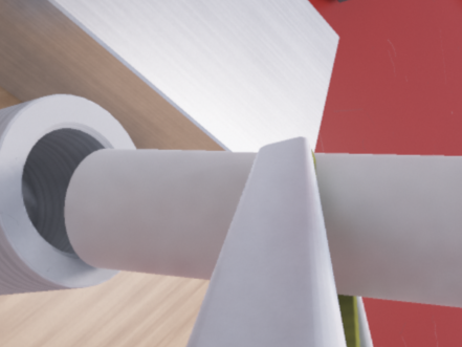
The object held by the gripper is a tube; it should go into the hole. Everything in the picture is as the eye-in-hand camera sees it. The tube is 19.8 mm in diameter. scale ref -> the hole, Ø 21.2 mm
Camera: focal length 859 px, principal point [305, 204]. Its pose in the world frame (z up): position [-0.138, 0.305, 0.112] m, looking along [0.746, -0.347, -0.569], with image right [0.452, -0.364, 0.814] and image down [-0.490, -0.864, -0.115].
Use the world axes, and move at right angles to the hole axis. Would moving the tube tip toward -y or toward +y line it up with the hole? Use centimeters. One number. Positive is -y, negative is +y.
-0.4
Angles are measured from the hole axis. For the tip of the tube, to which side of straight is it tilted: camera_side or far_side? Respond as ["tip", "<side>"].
["tip", "camera_side"]
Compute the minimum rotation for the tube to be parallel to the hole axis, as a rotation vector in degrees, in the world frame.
[-11, -1, 0]
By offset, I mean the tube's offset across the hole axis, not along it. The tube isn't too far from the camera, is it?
Yes, it is.
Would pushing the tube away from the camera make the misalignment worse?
Yes
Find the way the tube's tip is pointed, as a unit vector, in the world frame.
[-0.02, 0.20, -0.98]
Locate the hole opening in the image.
[78, 190]
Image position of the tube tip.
[107, 208]
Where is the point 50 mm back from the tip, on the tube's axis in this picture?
[386, 226]
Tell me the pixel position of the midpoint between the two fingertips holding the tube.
[311, 218]
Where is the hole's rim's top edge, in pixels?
[66, 127]
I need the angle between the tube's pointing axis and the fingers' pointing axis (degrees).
66°
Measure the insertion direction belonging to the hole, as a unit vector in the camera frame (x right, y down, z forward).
[-0.81, 0.12, 0.57]
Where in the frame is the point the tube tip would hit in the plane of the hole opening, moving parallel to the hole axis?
[92, 211]
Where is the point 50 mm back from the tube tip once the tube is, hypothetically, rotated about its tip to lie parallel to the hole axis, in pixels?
[365, 166]
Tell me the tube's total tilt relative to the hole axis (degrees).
11°
